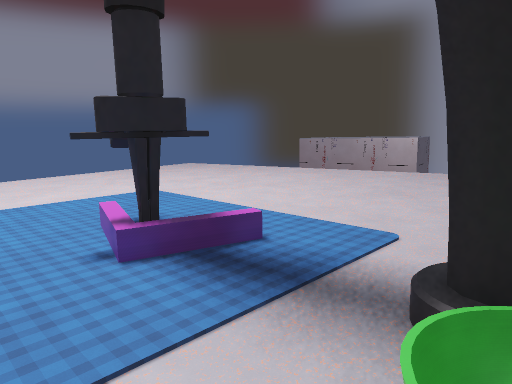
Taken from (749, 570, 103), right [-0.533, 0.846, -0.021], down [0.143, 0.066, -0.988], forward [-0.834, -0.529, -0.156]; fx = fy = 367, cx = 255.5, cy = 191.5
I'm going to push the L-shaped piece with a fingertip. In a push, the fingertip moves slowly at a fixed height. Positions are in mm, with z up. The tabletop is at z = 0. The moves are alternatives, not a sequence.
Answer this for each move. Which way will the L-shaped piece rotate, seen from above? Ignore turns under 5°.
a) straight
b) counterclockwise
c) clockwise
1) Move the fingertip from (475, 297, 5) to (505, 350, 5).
c
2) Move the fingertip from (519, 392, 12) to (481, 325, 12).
b
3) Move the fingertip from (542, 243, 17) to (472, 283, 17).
c
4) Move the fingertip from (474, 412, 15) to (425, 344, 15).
b
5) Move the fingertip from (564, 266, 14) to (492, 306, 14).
a
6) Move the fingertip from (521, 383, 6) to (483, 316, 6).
b
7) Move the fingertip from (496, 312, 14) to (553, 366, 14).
c
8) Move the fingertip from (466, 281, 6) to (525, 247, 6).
b
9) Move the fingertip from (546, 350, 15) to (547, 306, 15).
c
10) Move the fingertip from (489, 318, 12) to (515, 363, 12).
c
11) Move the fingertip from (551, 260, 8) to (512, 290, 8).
a
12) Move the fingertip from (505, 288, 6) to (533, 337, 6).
a
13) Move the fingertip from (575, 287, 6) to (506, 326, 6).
b
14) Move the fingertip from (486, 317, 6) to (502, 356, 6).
c
